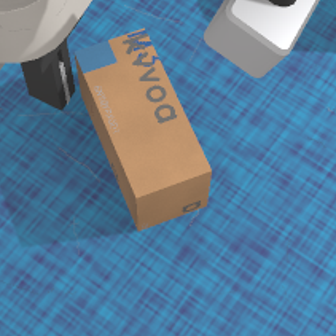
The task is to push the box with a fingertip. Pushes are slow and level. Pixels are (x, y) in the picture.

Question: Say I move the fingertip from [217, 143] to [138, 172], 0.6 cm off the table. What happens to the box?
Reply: It slides, and turns clockwise by about 40° (seen from above).
